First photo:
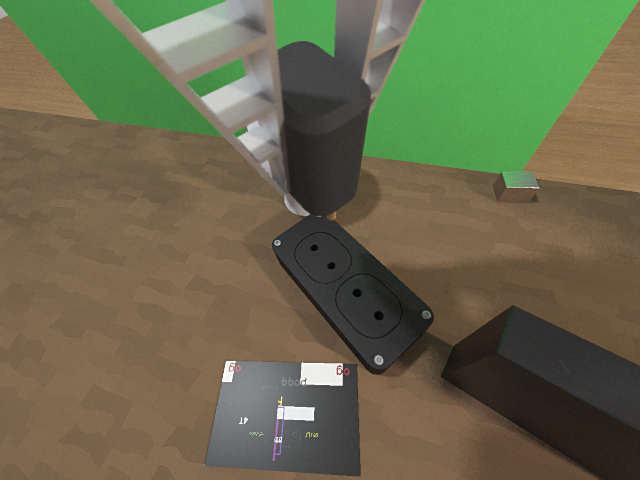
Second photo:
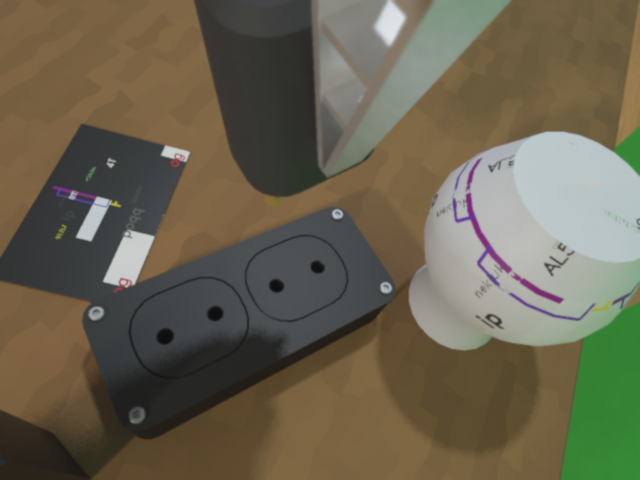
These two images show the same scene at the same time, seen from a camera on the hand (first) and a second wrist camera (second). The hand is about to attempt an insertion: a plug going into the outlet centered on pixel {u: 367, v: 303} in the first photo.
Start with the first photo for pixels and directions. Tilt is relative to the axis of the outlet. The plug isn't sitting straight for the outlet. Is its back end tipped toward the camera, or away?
Toward
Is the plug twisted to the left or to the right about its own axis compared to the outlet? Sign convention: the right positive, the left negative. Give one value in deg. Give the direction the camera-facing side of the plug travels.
0.0
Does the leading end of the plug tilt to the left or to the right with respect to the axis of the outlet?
left
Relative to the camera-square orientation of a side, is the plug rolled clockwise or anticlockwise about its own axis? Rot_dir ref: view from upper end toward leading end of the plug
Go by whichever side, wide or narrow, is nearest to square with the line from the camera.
anticlockwise
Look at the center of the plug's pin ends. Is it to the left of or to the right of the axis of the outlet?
left
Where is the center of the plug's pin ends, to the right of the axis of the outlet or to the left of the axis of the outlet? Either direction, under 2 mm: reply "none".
left
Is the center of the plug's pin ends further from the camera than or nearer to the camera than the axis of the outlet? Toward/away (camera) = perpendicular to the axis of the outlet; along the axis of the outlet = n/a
further
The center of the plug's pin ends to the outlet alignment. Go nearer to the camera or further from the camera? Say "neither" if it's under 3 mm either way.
nearer
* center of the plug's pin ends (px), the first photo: [318, 203]
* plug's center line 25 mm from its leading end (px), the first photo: [315, 170]
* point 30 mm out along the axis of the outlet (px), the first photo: [370, 284]
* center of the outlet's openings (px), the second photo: [190, 324]
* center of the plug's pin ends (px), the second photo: [304, 185]
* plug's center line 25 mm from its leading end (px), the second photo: [302, 123]
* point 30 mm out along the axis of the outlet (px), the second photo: [186, 292]
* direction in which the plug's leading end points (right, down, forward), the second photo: [-0.02, 0.46, 0.89]
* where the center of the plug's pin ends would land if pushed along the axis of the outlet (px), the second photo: [276, 282]
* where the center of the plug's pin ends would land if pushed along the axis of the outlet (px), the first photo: [329, 265]
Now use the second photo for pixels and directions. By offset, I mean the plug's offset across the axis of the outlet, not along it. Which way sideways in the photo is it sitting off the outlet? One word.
right
